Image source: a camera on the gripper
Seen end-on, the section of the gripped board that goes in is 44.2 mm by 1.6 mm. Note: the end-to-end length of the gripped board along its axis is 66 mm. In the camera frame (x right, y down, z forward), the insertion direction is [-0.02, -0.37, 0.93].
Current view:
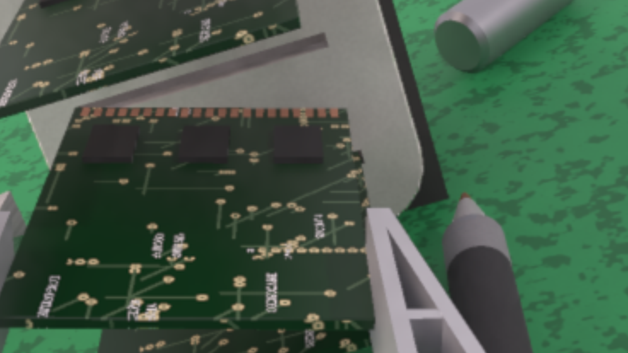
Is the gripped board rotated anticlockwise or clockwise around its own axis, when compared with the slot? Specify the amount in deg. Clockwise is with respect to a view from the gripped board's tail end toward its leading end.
clockwise, 17°

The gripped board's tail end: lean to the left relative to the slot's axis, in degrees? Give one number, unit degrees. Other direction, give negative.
1

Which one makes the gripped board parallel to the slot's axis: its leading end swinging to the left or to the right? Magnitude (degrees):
left, 1°

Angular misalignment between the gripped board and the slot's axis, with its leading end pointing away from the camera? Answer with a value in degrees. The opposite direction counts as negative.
-1

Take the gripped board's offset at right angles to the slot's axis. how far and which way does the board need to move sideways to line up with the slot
2 mm left

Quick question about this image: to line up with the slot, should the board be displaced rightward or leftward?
It should be displaced leftward.

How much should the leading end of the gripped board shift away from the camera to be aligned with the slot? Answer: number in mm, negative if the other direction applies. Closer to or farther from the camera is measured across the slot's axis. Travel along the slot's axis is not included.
-1

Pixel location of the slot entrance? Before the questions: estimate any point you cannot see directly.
[200, 77]

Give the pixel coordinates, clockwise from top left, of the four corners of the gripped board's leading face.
[77, 107], [345, 107], [344, 116], [77, 116]

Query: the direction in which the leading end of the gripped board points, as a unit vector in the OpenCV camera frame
[0.01, -0.38, 0.92]

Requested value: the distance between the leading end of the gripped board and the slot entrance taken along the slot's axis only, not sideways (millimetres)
14 mm

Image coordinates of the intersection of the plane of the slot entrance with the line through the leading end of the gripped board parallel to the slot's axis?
[212, 82]

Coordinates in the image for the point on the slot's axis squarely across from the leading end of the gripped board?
[198, 105]
